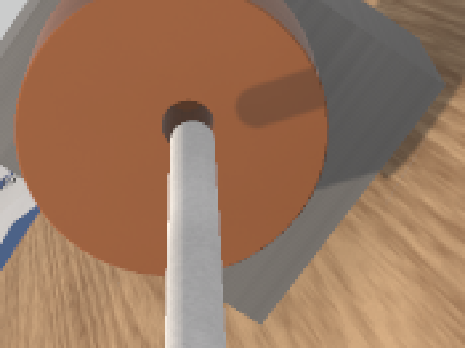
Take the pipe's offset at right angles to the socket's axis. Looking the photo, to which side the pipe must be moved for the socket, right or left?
Left
